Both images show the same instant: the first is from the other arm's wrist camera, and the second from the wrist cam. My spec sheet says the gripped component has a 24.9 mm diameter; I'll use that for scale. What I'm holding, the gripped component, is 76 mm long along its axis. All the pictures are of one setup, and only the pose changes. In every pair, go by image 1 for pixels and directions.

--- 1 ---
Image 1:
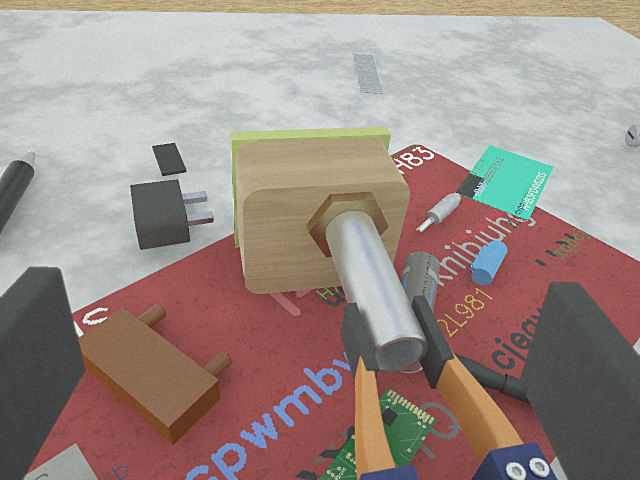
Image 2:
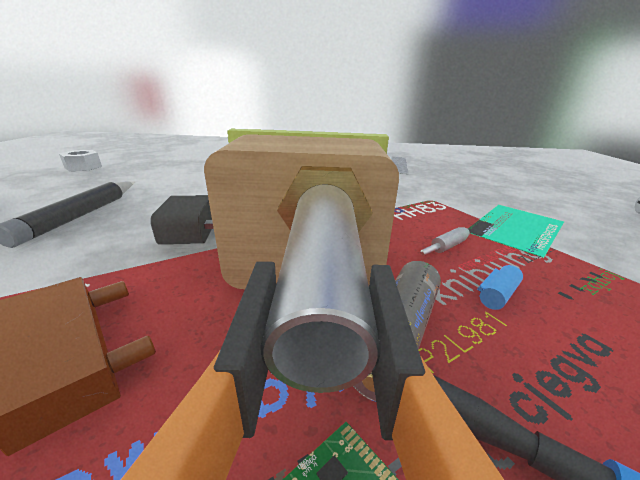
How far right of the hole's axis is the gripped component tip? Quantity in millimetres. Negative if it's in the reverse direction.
0.0
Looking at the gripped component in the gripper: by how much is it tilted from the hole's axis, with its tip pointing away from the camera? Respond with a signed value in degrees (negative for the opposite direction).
0
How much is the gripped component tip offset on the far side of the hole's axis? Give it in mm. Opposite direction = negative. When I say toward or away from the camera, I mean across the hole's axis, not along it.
0.0
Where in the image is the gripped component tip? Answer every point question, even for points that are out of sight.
(349, 229)
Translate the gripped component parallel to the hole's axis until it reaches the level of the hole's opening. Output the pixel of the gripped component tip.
(349, 229)

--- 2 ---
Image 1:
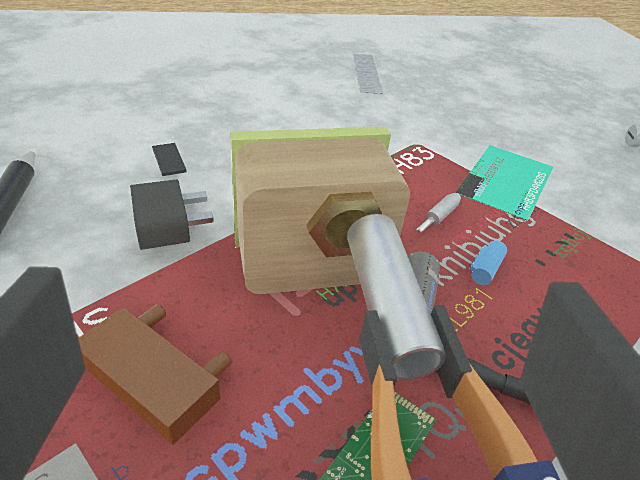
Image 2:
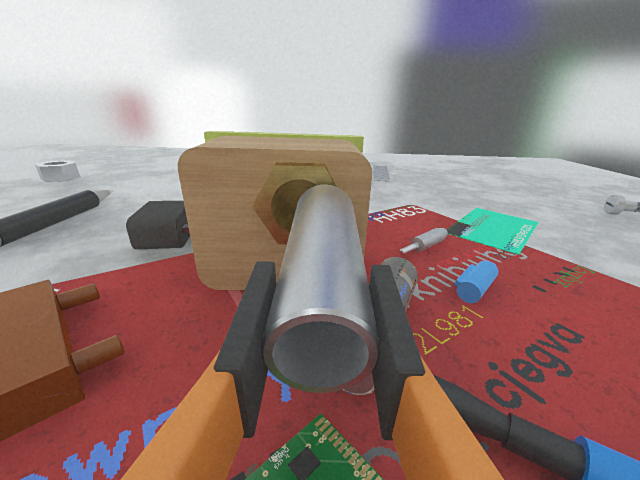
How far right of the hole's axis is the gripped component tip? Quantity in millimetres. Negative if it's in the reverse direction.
+9.5
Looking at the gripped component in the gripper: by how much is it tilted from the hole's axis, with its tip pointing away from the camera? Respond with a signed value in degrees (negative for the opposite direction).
-2
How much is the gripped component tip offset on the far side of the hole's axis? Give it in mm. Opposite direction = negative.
+5.4
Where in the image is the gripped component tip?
(371, 232)
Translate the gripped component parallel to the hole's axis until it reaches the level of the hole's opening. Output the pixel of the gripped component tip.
(369, 229)
